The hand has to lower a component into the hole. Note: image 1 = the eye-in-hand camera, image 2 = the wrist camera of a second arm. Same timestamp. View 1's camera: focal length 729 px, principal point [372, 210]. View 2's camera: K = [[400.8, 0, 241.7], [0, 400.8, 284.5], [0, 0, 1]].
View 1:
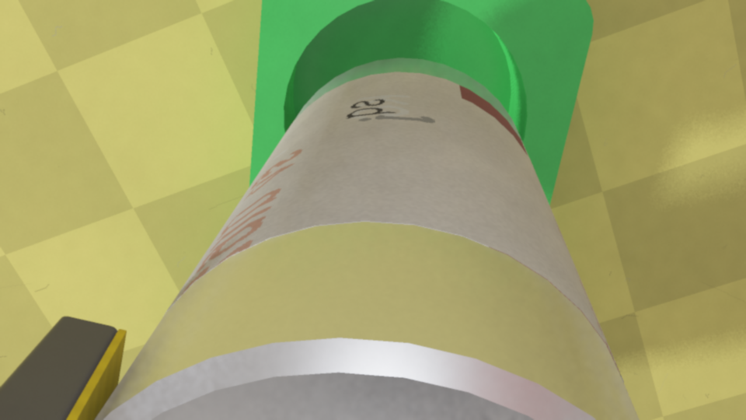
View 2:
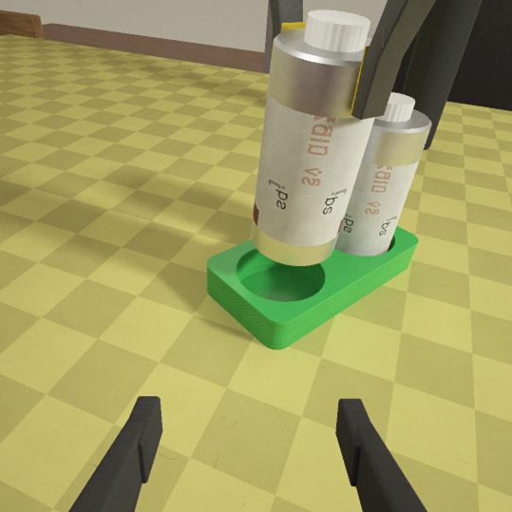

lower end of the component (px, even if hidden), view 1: [403, 178]
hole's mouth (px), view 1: [405, 121]
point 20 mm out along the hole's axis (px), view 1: [408, 142]
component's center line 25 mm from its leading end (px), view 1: [399, 213]
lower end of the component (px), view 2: [292, 239]
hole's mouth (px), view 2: [280, 271]
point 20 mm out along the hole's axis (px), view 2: [283, 251]
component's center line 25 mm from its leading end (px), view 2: [297, 213]
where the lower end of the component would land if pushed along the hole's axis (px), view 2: [287, 268]
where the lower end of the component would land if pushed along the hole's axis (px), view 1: [399, 145]
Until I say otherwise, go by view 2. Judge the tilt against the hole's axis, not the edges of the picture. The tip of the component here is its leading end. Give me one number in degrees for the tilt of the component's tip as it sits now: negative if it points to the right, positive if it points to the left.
+2°
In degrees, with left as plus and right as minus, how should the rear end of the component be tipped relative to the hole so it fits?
+2°
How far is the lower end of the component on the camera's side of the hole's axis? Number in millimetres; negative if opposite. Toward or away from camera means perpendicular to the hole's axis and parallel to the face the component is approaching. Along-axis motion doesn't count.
-5.4
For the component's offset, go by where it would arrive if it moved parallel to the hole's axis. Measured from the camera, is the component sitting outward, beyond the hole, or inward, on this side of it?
Outward
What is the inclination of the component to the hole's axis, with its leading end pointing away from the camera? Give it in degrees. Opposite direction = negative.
4
